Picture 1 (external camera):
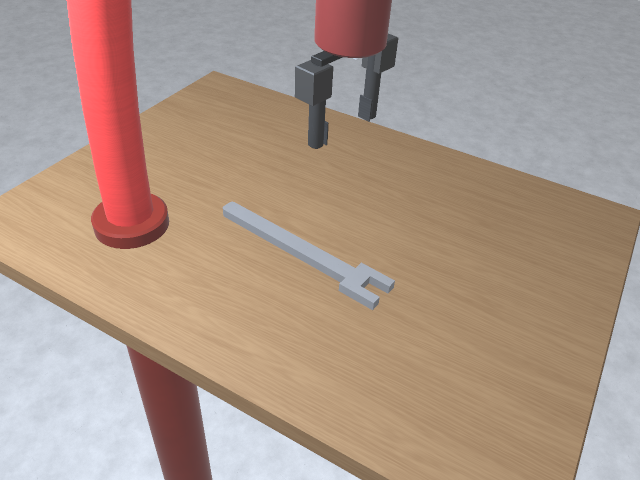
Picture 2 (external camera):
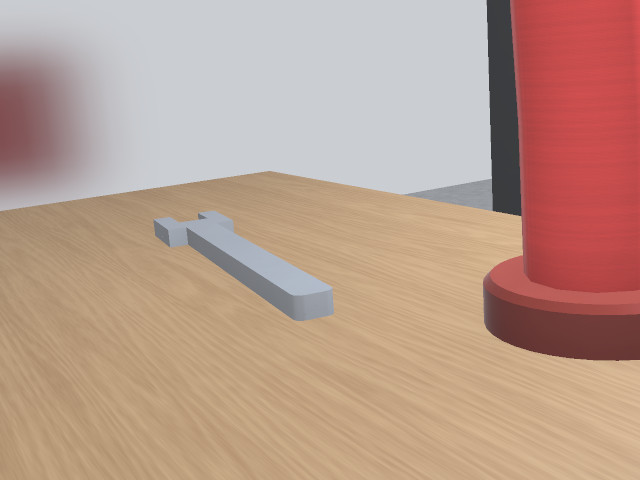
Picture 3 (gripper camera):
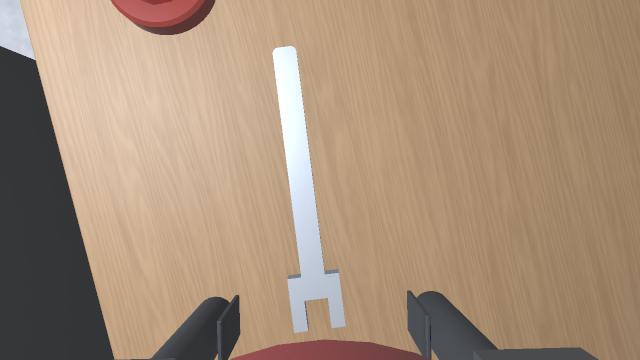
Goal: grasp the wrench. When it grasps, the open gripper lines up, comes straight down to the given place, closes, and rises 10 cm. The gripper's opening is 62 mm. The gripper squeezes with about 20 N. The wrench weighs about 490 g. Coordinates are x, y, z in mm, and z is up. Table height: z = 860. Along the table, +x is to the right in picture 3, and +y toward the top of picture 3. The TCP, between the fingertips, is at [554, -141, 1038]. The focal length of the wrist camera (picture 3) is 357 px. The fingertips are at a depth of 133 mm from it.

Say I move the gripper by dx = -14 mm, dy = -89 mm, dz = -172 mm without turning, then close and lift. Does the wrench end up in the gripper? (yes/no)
no

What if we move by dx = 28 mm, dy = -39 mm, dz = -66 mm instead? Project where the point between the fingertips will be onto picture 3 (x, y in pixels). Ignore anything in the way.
[372, 334]

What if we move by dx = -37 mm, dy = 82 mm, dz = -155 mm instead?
[275, 135]

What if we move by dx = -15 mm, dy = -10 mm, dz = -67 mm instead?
[295, 284]

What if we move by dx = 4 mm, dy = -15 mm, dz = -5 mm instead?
[333, 346]
